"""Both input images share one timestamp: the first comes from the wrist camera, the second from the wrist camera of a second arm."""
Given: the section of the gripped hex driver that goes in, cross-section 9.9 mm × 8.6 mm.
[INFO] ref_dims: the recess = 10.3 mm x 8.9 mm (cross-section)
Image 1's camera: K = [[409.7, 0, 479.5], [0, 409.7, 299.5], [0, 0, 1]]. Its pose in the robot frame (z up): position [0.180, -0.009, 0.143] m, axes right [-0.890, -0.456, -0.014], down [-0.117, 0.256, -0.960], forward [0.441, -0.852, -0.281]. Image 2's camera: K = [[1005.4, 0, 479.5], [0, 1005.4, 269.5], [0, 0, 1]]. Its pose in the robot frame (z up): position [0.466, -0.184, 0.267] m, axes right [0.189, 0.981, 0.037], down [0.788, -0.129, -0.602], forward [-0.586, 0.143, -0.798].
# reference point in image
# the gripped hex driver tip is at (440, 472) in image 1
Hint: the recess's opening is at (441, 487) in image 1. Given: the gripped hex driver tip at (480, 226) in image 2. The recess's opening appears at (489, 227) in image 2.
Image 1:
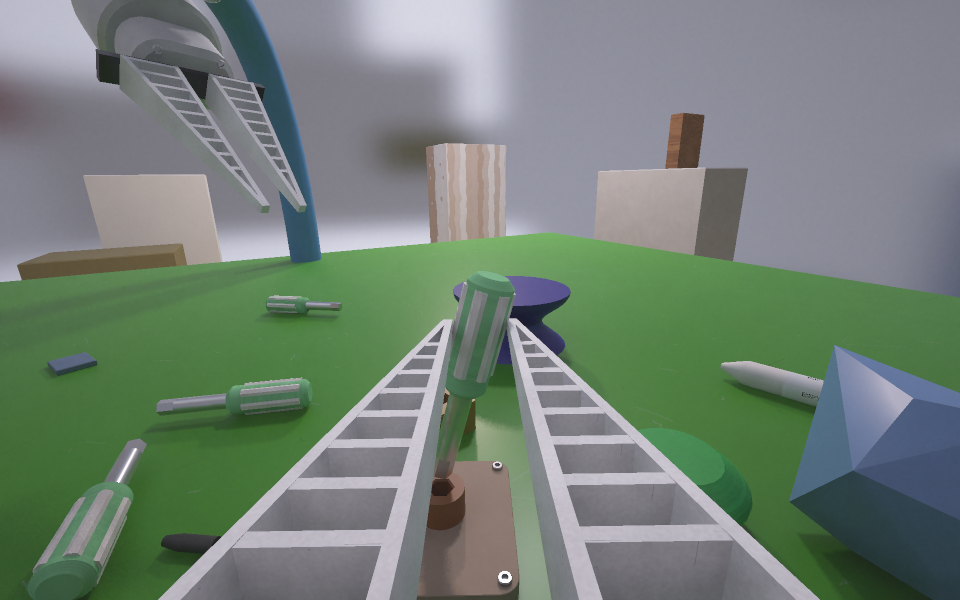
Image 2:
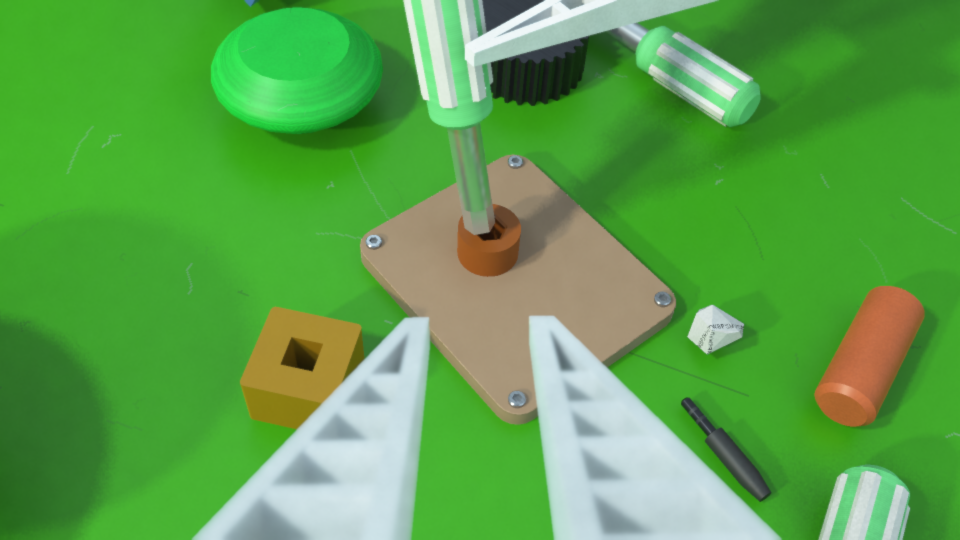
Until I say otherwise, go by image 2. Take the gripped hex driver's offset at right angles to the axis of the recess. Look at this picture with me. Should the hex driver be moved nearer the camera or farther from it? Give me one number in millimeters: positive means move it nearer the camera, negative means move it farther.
-3 mm

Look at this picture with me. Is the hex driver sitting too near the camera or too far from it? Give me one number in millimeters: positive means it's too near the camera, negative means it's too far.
+3 mm

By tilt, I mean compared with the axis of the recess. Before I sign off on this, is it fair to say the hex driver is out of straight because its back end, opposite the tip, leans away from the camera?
Yes

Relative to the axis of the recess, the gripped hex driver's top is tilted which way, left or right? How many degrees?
left, 10 degrees

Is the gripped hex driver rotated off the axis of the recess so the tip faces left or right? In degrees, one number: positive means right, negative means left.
10
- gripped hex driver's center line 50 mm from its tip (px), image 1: (467, 372)
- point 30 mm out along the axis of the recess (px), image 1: (438, 427)
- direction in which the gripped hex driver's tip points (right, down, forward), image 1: [-0.25, 0.93, 0.27]
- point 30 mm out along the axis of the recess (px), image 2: (494, 164)
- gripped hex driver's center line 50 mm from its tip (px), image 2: (458, 91)
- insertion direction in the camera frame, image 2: [-0.04, 0.60, 0.80]
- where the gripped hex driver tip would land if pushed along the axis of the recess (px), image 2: (479, 234)
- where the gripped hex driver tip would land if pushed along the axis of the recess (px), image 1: (441, 480)

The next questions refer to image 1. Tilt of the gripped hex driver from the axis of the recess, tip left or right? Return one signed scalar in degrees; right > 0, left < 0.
-15

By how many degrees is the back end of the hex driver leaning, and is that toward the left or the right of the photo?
15°, toward the right.
